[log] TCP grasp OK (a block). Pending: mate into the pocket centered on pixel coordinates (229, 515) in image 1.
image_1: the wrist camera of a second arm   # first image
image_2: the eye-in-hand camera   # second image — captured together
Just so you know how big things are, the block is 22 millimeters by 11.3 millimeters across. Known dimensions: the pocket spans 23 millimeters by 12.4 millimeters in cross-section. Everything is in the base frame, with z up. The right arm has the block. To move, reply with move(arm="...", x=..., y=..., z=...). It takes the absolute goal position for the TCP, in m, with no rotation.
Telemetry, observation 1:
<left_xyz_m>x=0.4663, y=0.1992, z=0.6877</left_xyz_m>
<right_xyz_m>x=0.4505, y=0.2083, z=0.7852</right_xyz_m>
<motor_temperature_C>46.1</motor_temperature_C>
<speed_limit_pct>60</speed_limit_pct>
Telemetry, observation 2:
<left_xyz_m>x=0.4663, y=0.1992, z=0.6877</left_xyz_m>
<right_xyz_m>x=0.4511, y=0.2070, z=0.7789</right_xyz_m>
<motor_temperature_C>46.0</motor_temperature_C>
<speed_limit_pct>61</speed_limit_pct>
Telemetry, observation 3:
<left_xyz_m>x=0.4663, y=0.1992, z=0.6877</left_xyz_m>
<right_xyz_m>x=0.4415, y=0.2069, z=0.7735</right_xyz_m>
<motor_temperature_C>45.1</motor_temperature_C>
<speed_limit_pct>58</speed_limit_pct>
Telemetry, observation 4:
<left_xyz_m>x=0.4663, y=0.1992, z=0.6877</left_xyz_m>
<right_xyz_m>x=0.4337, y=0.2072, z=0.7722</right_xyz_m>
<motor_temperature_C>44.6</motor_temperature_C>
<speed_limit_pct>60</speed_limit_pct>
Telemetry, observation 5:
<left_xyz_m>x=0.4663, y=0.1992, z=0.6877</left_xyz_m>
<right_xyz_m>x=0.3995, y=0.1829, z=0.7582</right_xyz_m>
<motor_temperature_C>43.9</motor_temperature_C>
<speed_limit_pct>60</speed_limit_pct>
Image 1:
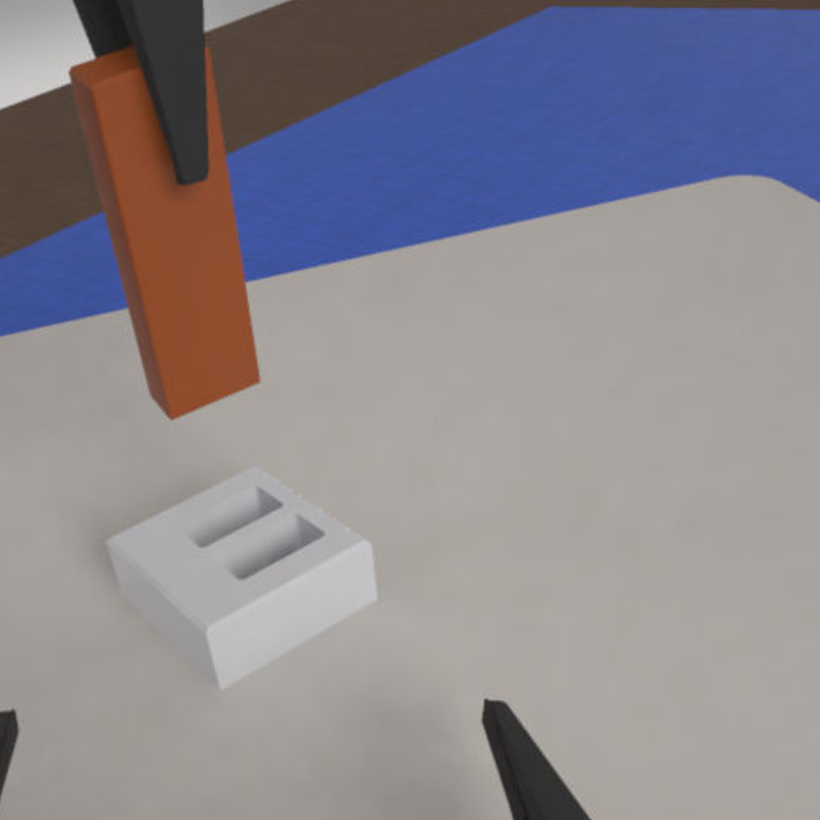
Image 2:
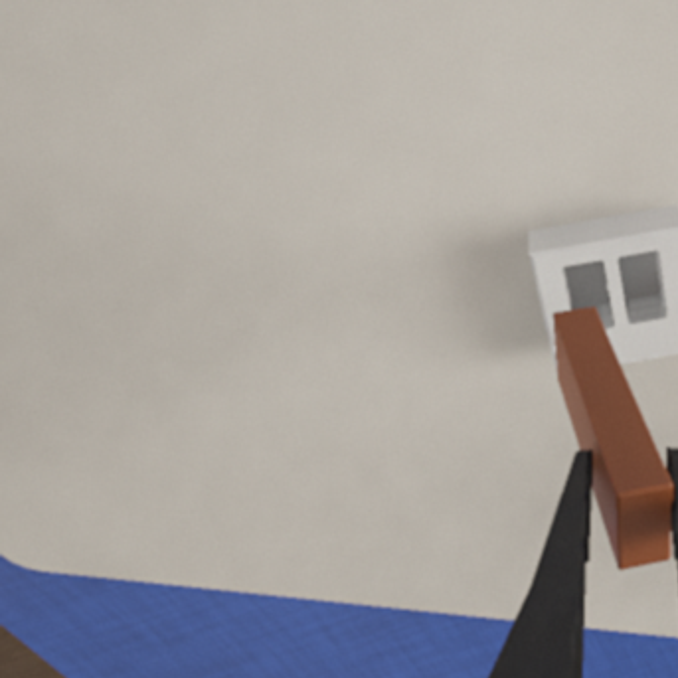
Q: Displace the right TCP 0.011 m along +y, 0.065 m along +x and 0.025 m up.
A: move(arm="right", x=0.4645, y=0.1939, z=0.7832)
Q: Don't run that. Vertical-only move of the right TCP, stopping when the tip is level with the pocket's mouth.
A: move(arm="right", x=0.3995, y=0.1829, z=0.7292)
